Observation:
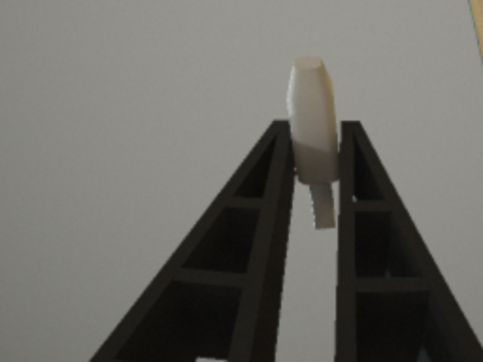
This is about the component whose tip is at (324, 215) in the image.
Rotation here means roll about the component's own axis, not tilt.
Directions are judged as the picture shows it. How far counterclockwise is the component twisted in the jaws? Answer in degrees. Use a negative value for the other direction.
4
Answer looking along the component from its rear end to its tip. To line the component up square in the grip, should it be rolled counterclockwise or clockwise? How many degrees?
Clockwise, 4 degrees
